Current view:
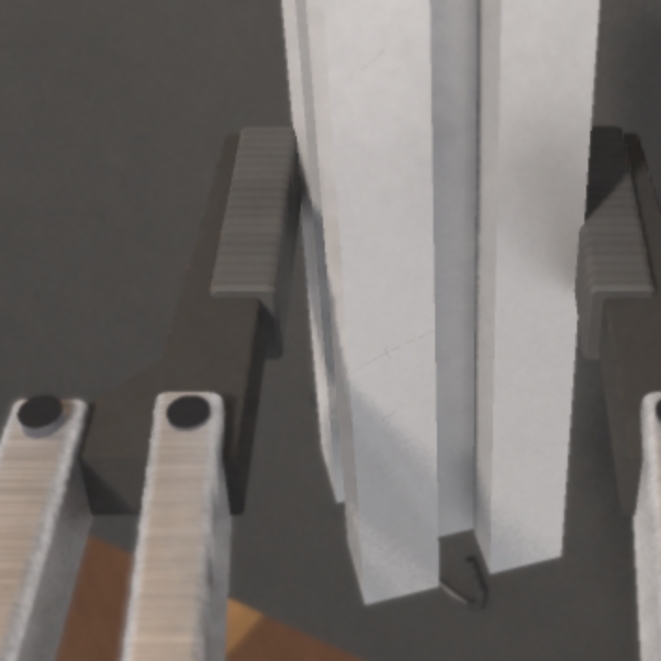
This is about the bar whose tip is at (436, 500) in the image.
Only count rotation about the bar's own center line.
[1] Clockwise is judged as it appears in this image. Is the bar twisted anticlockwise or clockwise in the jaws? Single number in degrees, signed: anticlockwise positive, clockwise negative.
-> 15.7
